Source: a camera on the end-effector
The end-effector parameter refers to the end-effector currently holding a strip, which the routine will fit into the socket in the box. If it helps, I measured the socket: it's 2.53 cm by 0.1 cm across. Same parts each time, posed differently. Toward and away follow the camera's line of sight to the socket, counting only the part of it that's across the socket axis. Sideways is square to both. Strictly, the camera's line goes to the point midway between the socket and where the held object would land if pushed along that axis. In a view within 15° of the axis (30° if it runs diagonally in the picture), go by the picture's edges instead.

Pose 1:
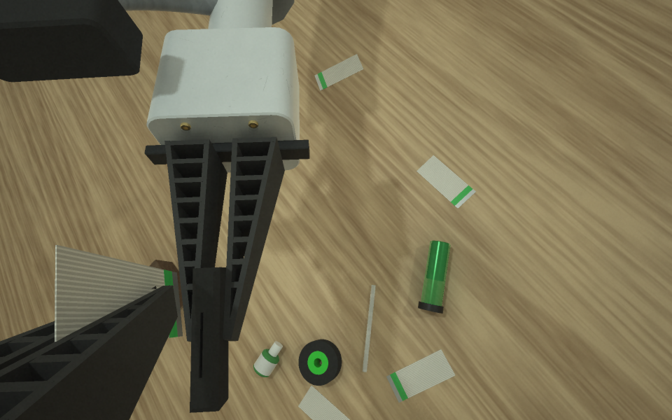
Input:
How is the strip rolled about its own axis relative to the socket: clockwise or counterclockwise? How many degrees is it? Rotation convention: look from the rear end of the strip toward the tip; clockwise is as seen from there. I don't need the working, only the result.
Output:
Counterclockwise, 11°

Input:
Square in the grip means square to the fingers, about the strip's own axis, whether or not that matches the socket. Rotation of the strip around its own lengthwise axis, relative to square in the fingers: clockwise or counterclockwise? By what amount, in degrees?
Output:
Counterclockwise, 11°

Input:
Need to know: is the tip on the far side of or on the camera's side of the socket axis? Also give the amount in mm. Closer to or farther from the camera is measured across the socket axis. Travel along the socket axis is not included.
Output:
Far side, 0.4 mm

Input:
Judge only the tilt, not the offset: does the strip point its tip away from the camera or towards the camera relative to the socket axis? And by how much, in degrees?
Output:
Towards, 2°

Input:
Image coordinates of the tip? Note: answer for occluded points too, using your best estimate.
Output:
[179, 303]

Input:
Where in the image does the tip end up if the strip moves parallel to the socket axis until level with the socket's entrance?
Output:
[186, 302]

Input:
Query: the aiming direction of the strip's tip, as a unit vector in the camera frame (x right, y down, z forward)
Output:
[0.06, 0.28, 0.96]

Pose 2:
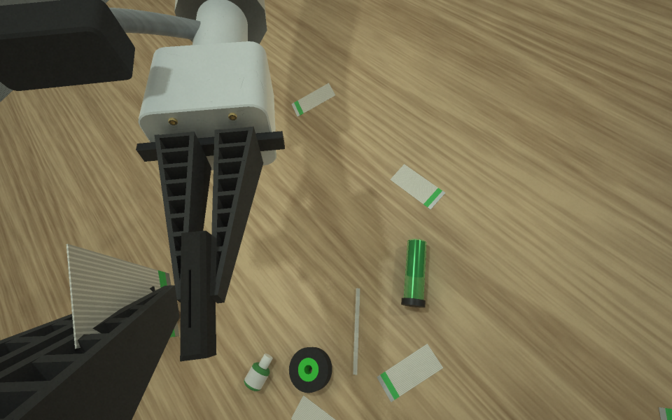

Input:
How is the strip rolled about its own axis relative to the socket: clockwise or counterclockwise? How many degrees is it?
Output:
Counterclockwise, 10°

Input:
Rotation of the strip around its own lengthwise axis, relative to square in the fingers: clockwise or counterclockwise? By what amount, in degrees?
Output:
Counterclockwise, 14°

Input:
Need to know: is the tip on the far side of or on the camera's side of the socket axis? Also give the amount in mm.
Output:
Camera's side, 1.1 mm

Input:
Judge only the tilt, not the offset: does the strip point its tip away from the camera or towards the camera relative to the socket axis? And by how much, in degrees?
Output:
0°

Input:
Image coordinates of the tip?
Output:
[173, 304]

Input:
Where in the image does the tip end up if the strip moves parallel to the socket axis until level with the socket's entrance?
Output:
[190, 305]

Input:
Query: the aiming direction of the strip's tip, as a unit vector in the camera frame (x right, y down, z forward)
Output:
[-0.03, 0.29, 0.96]

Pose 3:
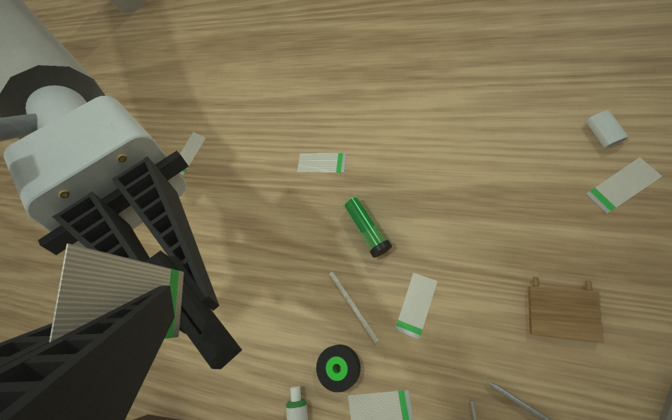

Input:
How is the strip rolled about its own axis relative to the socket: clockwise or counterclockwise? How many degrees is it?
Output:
Clockwise, 41°

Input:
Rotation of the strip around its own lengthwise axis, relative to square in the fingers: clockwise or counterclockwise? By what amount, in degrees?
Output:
0°

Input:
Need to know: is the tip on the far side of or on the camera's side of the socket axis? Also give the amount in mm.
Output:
Camera's side, 2.1 mm

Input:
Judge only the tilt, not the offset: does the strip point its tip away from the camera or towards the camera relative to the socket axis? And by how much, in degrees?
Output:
Towards, 1°

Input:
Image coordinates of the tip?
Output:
[180, 303]

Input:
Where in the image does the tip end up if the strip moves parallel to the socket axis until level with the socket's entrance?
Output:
[190, 308]

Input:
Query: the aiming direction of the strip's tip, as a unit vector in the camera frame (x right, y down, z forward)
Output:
[0.06, 0.28, 0.96]
